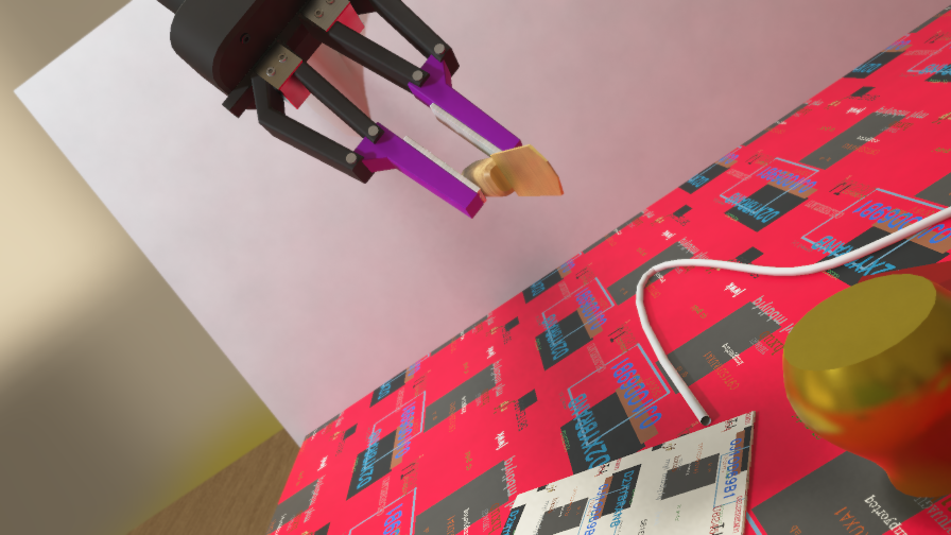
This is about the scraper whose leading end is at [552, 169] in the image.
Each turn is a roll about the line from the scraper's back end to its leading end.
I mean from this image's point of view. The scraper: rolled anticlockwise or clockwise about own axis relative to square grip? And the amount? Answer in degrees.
15 degrees clockwise
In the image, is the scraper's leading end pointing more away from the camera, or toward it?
Toward
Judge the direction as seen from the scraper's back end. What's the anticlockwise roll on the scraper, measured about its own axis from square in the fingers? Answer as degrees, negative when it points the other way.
15
